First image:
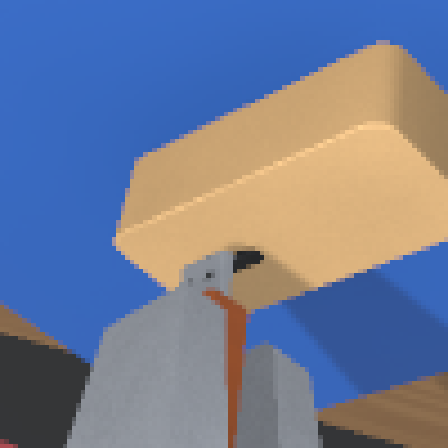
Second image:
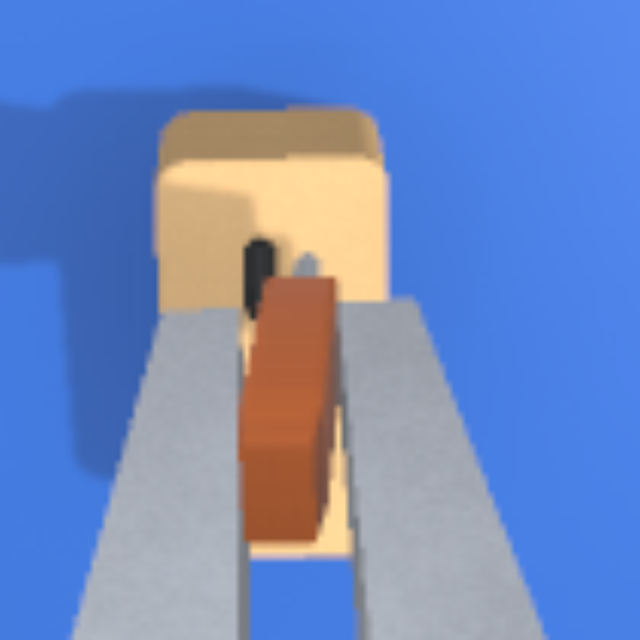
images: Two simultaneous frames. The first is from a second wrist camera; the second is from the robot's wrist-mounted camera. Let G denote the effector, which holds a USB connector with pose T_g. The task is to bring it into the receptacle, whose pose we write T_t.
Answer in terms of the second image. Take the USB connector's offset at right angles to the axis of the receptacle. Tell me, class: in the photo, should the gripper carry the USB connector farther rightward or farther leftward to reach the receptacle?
It should carry it farther leftward.
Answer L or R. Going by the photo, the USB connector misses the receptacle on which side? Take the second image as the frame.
R
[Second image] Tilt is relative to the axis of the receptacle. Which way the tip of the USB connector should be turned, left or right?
It should be turned to the left.
